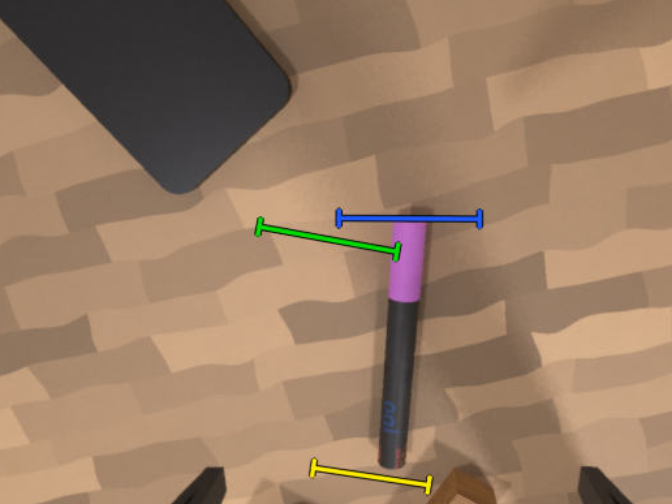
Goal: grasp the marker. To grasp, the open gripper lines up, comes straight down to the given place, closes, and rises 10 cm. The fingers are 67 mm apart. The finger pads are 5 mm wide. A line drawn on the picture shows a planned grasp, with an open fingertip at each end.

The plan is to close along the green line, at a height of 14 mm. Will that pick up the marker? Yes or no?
No
